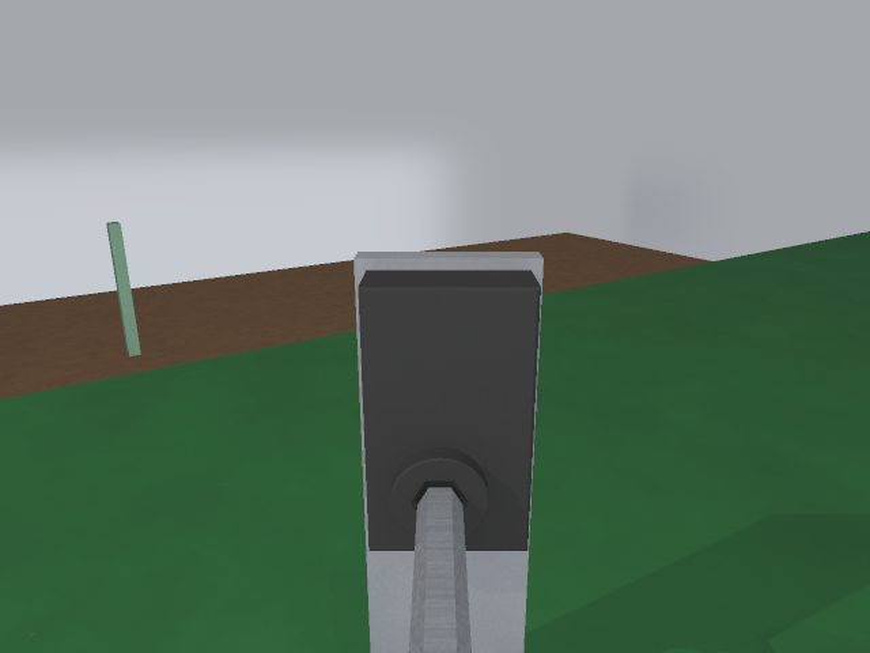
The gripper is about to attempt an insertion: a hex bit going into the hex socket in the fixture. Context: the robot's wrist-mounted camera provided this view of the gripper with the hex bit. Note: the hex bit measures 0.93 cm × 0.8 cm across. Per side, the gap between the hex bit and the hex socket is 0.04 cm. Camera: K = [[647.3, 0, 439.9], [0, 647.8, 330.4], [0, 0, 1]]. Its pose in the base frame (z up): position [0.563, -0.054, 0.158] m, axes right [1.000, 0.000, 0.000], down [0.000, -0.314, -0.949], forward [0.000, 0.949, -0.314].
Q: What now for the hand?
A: It's lined up and straight, so push it straight in.

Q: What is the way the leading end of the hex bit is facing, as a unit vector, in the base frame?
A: [0.00, 1.00, 0.00]

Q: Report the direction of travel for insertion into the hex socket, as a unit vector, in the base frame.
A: [0.00, 1.00, 0.00]

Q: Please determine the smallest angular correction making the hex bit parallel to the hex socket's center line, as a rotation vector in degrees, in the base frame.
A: [0, 0, 0]

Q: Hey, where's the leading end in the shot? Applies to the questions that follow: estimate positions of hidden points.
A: (440, 503)

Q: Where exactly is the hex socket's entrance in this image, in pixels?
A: (439, 503)

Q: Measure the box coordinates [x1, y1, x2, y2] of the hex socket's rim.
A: [416, 484, 463, 521]

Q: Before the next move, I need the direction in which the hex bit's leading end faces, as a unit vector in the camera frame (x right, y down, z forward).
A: [0.00, -0.31, 0.95]

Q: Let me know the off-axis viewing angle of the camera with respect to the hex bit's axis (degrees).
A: 33°

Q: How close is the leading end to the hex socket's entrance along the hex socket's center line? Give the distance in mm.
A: 0.2 mm

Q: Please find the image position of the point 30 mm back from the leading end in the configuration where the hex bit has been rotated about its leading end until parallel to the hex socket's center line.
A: (439, 610)

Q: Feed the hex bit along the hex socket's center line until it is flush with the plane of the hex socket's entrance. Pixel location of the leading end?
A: (440, 503)
